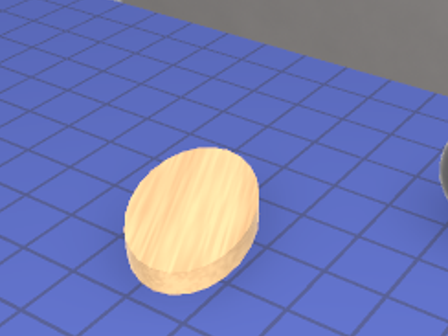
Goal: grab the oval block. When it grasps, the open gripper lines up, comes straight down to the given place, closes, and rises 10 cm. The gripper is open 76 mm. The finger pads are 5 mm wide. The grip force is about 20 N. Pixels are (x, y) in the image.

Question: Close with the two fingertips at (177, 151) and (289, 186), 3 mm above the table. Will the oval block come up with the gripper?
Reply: No.
